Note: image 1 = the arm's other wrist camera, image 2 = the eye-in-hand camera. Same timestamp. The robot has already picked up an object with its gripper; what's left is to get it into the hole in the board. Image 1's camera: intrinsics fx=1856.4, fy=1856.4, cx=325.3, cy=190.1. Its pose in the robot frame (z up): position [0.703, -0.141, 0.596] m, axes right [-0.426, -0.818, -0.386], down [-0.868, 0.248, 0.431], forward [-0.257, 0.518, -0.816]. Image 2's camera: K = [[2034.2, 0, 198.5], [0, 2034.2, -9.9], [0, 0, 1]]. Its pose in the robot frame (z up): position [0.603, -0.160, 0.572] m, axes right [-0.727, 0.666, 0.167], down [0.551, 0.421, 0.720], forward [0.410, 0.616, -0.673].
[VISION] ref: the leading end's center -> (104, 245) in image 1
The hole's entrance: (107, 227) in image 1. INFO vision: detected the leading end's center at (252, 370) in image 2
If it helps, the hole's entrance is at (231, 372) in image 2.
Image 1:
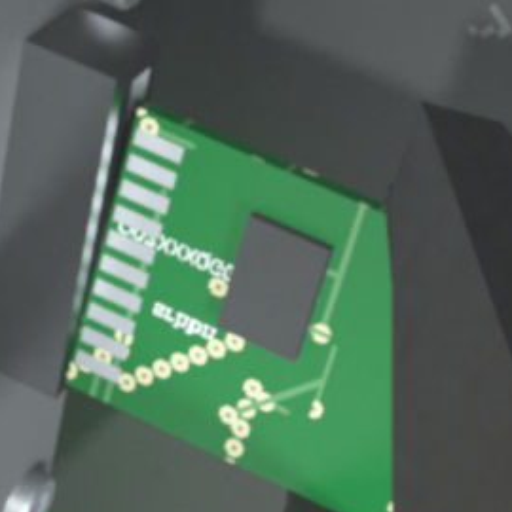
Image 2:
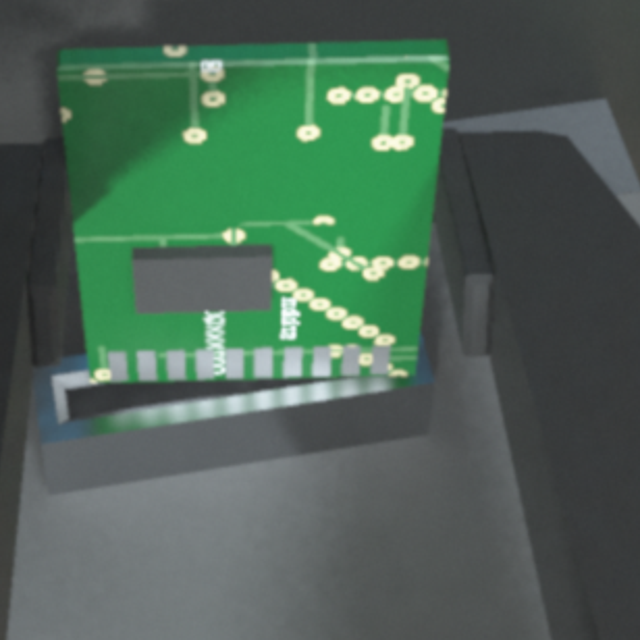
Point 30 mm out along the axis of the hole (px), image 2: (228, 95)
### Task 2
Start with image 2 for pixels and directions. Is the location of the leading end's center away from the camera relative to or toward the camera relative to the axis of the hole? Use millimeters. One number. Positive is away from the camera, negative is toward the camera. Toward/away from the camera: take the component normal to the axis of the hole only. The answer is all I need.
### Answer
0
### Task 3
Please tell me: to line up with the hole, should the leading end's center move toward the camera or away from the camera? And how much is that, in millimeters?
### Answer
0 mm
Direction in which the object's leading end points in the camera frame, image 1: [-0.90, -0.39, 0.22]
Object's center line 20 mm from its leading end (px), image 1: (360, 361)
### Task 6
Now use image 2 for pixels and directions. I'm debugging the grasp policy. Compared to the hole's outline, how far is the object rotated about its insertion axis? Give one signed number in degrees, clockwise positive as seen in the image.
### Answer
9°
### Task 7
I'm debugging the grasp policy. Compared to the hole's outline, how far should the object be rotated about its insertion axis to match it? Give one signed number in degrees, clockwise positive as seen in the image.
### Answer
-9°
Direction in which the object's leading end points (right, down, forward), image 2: [0.02, 0.68, 0.73]
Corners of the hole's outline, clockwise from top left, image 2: (63, 383), (390, 332), (398, 361), (67, 413)
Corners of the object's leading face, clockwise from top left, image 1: (137, 107), (147, 100), (74, 373), (64, 382)
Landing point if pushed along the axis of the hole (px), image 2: (252, 371)
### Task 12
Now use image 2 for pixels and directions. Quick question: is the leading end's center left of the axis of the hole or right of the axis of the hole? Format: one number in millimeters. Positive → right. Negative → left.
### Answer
1
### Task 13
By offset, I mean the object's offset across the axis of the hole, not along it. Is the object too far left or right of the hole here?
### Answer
right
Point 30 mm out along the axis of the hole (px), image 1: (499, 404)
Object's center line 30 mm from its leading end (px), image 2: (252, 93)
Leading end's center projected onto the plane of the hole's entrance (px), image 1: (102, 245)
